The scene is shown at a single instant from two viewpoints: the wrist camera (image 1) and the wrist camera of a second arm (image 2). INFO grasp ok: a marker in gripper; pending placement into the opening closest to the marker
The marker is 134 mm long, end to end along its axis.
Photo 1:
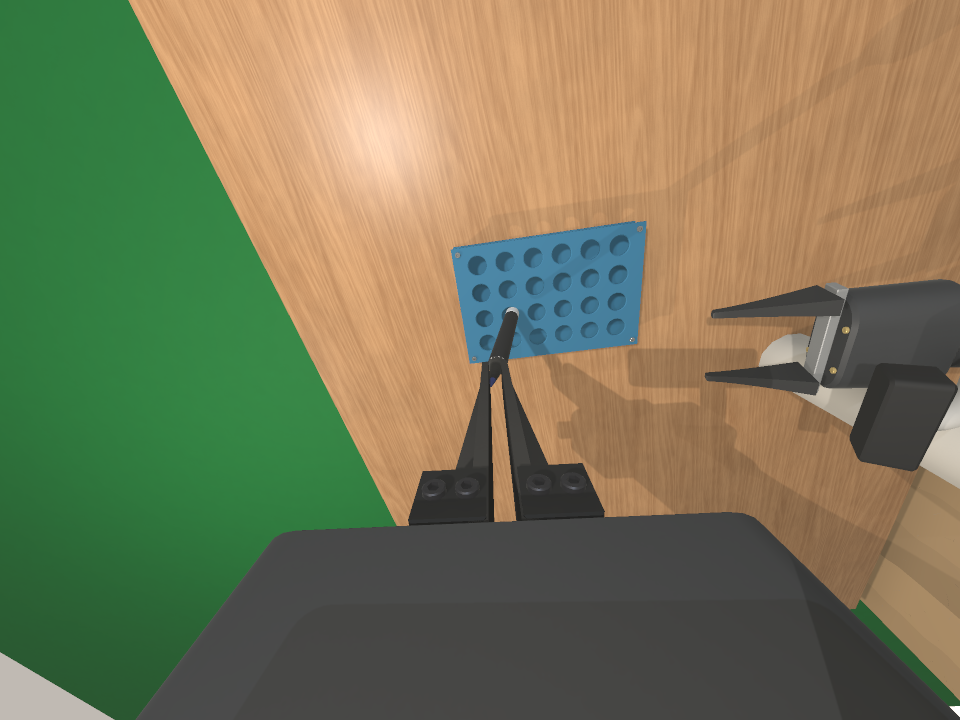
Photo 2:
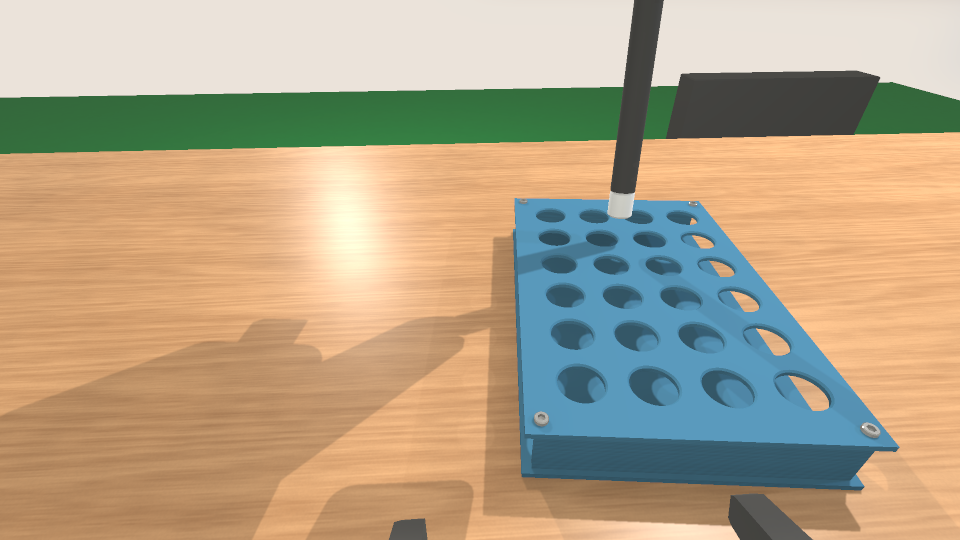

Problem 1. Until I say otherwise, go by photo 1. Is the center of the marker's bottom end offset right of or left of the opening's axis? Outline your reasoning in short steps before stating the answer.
Leading end at (512, 313), opening at (510, 315)
Gap along the axis ≈ 14.1 mm
Pushed straight in, it lands at (511, 309)
Its miss has a component of 2.4 px right
Scale that way ≈ 1.03 px/mm
Offset = 2.4 / 1.03 = 2.3 mm
=> right
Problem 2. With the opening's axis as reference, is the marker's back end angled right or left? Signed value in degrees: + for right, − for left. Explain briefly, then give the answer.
Leading end at (512, 313)
50 mm back along its center line: (507, 331)
If it were straight, that would be at (517, 330)
The difference has a component of 10.7 px left
At about 1.28 px/mm, that's 10.7 / 1.28 = 8.4 mm
Its back end leans asin(8.4 / 50) = 10° that way, so its leading end points right
=> -10
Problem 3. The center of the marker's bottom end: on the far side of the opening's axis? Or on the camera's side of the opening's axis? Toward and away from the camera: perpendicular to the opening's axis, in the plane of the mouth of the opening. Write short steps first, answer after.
Photo 1: leading end at (512, 313), opening at (510, 315)
Photo 2: leading end at (619, 215), opening at (601, 237)
Let g be the gap along the axis, d the offset away from photo 1's camera, and s the offset to the right in photo 1
s ≈ 2.4 mm
In photo 1 it looks -1.9 mm out along the axis: 0.29 g + 0.96 d - 0.01 s = -1.9
In photo 2 it looks 12.5 mm out along the axis: 0.87 g - 0.2 d - 0.45 s = 12.5
Solving: g = 14.2 mm, d = -6.2 mm
=> camera's side
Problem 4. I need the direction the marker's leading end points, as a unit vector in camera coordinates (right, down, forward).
[0.18, -0.43, 0.88]
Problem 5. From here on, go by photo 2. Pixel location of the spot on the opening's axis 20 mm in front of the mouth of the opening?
(607, 204)
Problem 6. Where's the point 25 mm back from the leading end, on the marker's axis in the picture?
(625, 167)
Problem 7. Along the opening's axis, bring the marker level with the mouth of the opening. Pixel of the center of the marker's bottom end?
(614, 239)
